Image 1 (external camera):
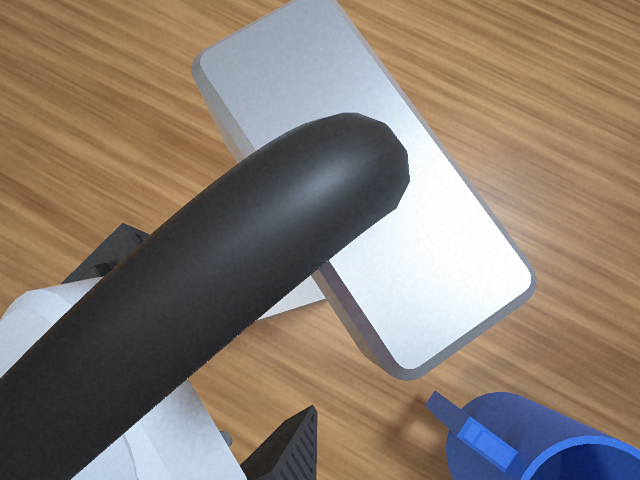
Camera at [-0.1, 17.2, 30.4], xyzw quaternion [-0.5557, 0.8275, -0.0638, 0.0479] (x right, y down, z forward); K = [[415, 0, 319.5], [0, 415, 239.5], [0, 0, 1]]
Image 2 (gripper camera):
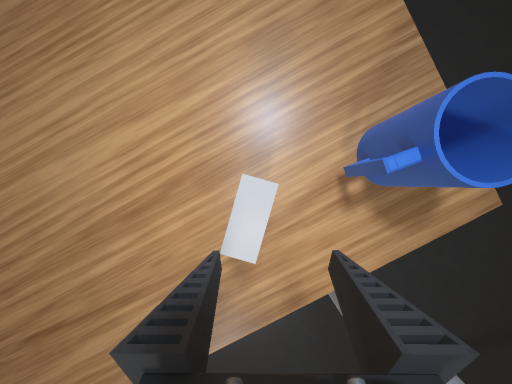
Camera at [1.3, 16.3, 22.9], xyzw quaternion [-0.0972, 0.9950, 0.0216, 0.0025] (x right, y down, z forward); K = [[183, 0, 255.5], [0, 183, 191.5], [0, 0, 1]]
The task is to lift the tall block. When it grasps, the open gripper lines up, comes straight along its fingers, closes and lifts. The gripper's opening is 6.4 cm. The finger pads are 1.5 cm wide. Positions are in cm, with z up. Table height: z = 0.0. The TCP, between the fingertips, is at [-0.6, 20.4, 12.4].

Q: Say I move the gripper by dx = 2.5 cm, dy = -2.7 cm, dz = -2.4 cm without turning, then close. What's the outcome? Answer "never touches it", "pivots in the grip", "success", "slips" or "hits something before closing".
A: success
